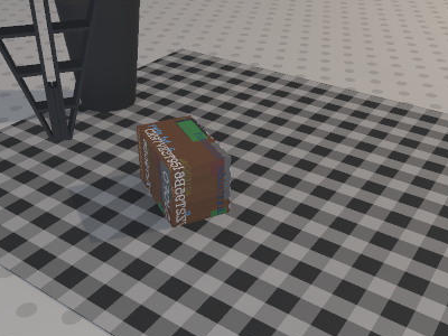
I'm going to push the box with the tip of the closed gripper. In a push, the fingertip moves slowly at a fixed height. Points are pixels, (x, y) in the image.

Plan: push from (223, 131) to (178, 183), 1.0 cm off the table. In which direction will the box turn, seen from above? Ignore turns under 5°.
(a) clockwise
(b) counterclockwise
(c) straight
b
